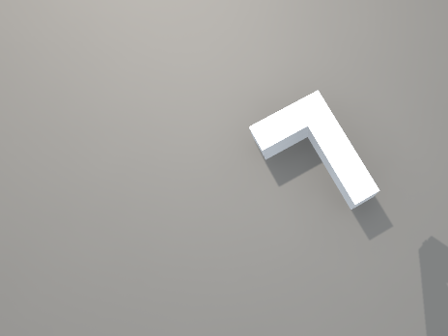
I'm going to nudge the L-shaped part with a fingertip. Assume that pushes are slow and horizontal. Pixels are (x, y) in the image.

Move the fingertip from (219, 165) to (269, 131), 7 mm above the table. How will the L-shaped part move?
It slides, and turns clockwise by about 15° (seen from above).
